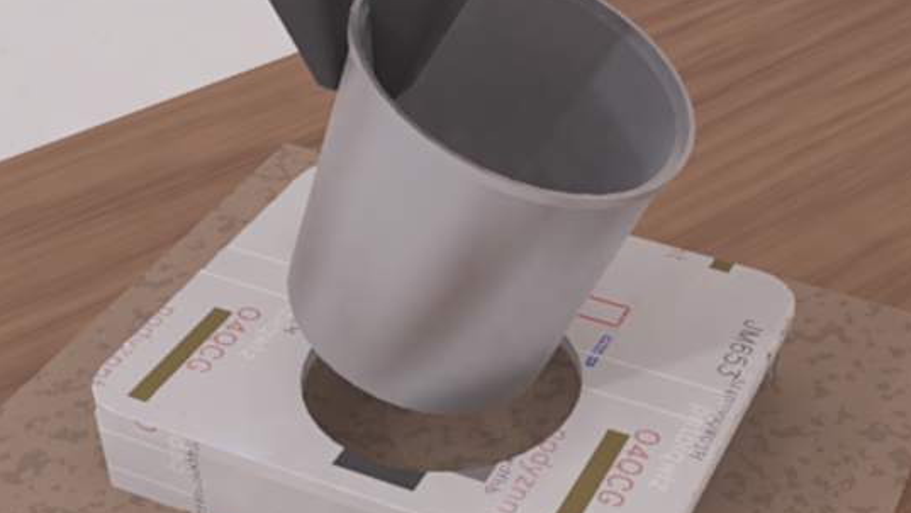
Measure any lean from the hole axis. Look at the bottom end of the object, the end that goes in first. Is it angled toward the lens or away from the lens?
away
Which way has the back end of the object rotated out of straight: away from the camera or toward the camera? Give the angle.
Toward the camera, 9°
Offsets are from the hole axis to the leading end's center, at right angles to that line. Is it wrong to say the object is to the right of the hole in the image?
Yes
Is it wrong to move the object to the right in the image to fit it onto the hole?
No
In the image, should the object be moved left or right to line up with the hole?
Right
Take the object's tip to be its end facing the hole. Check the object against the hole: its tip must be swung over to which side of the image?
Right
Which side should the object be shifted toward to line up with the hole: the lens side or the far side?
the lens side
